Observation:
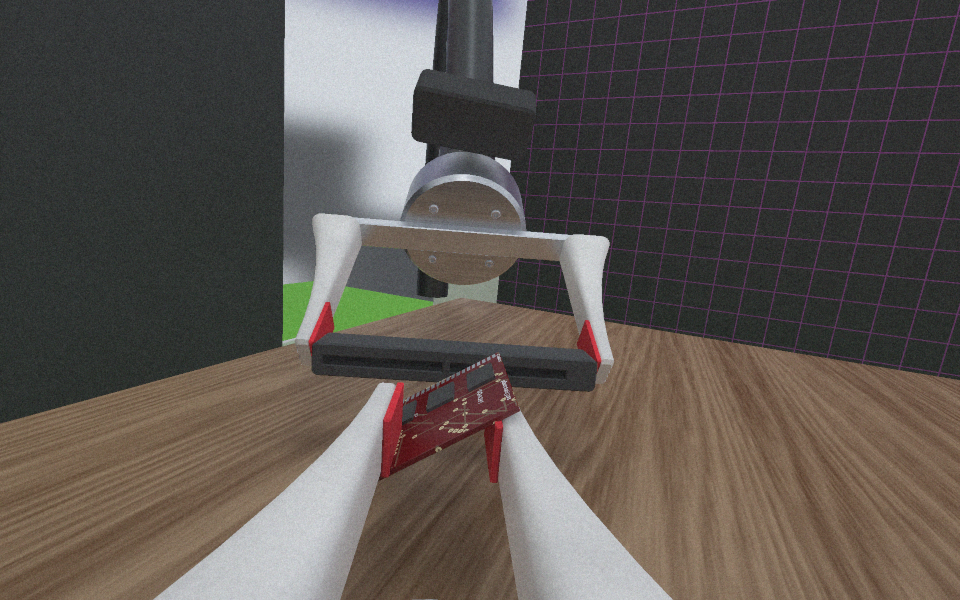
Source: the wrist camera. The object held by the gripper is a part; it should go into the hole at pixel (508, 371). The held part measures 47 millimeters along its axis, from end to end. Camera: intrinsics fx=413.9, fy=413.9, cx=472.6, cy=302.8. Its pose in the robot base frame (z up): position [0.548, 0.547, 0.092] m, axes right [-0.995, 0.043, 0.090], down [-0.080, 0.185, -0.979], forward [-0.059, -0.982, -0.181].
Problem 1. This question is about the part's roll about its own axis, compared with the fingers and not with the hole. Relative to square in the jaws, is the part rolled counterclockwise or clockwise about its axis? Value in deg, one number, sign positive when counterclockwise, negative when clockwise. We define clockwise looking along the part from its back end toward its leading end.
+32

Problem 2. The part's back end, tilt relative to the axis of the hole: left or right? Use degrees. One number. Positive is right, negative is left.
0

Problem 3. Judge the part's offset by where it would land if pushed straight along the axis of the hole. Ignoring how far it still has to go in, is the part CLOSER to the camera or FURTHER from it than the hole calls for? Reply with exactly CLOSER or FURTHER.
CLOSER

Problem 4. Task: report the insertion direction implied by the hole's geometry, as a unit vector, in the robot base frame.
[-0.01, -1.00, -0.02]

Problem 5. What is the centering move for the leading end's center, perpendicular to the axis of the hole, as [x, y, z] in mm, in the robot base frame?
[-23.7, 0.1, 1.8]

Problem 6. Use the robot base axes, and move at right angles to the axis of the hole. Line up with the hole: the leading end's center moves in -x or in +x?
-x

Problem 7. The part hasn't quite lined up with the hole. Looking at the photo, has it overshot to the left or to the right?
It has overshot to the left.

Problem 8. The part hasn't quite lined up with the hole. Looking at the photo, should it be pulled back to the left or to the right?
It should be pulled back to the right.

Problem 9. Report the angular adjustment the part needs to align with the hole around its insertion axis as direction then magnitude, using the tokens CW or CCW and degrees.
CW 32

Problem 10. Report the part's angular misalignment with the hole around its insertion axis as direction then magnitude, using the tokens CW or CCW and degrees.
CCW 32
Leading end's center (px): (445, 380)
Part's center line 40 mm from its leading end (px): (441, 433)
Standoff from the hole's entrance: 10.0 mm
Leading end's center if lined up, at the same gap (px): (511, 380)
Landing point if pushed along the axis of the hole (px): (446, 371)
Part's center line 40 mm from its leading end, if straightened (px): (441, 433)
